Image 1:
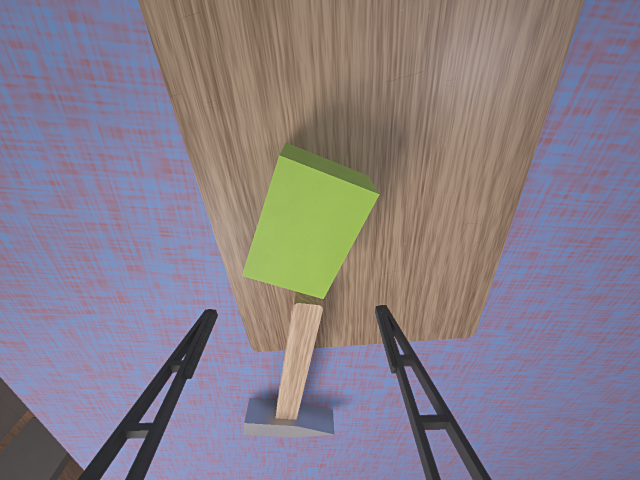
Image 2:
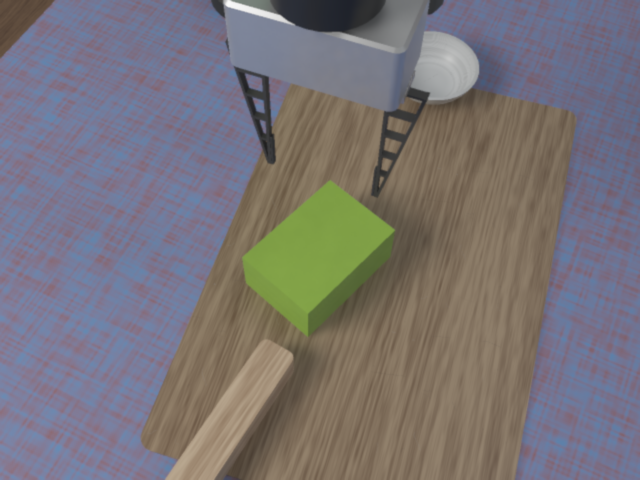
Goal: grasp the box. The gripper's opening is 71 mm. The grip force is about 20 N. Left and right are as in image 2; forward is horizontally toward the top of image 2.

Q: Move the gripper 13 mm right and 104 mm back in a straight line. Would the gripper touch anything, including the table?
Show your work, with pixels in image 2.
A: Path of the gripper's tip: (322, 178) to (343, 315)
Height above the table: 119 mm to 119 mm
Nothing is in the way.
Answer: No
